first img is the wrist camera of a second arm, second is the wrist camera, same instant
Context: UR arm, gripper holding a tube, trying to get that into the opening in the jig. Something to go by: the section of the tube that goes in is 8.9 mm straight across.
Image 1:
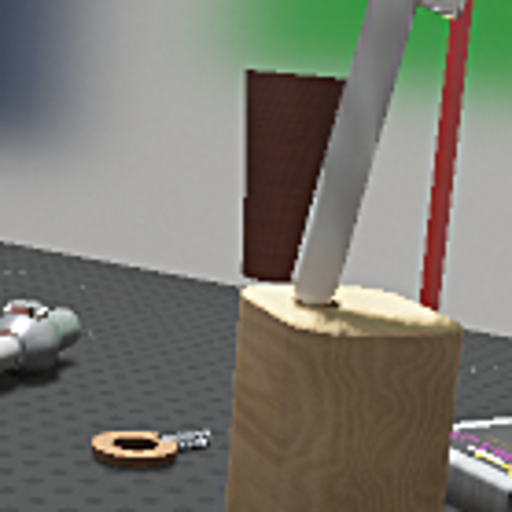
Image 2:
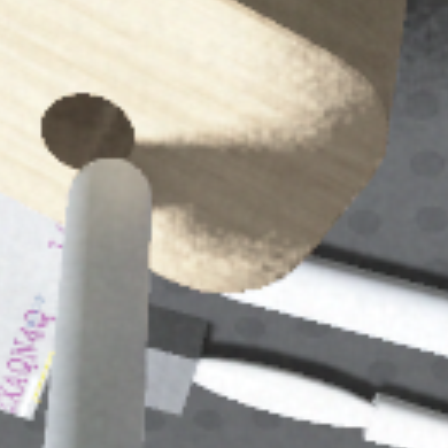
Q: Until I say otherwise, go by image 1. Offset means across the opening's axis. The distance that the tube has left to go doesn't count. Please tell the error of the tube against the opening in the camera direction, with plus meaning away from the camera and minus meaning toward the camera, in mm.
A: -6 mm
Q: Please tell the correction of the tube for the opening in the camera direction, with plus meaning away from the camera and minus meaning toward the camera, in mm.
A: +6 mm
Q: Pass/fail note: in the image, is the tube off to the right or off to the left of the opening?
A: Off to the left
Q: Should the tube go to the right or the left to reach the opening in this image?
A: The right
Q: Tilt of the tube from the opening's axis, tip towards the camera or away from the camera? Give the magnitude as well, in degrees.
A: 1° away
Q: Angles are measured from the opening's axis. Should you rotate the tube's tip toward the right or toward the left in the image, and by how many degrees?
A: Toward the right, 10°
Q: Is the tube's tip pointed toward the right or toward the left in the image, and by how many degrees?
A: Toward the left, 10°
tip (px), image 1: (309, 304)
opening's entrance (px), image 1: (317, 301)
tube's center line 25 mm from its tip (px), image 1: (343, 177)
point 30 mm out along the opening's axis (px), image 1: (331, 147)
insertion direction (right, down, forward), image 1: [-0.11, 0.98, 0.18]
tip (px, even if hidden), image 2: (111, 178)
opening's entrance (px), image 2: (87, 133)
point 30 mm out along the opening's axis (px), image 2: (28, 324)
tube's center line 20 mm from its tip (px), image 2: (103, 289)
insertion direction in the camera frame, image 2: [0.22, -0.73, 0.65]
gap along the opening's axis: 0 mm
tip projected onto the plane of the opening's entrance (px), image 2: (111, 176)
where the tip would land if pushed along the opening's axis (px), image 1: (309, 306)
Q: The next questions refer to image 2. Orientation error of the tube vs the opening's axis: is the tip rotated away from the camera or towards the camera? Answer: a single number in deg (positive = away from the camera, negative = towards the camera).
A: 7
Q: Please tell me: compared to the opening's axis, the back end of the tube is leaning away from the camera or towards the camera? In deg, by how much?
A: 7° towards
